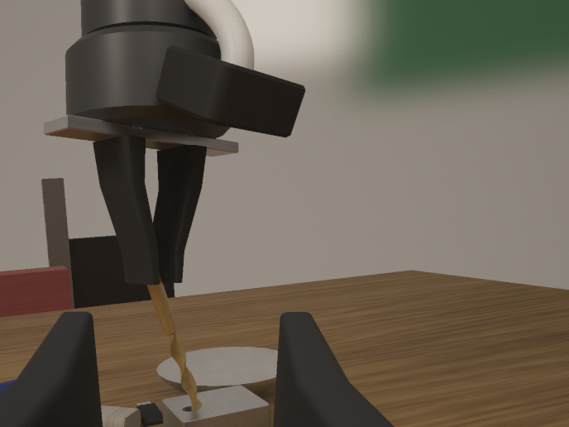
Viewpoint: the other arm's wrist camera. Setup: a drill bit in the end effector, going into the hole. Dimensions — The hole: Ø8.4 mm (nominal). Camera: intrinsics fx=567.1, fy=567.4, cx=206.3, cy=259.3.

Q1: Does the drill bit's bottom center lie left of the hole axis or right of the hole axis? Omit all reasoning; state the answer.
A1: Right
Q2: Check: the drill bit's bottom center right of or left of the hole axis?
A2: Right
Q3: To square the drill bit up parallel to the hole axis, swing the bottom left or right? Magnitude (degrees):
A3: 13° left
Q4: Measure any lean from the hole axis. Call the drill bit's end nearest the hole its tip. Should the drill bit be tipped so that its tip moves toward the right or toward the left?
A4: Its tip should move toward the left.
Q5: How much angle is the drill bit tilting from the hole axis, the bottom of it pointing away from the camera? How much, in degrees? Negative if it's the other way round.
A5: +12
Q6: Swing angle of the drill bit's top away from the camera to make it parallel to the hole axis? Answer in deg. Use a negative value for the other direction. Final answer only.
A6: +12
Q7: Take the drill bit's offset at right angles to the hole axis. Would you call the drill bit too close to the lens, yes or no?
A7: Yes
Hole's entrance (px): [189, 409]
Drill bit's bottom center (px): [196, 408]
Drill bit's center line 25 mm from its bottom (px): [183, 369]
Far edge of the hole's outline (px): [189, 406]
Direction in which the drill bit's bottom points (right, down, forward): [0.28, 0.91, 0.30]
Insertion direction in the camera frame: [0.06, 0.99, 0.09]
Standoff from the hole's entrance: 1.4 mm
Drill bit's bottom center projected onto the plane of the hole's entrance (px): [197, 410]
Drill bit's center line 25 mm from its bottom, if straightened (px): [193, 364]
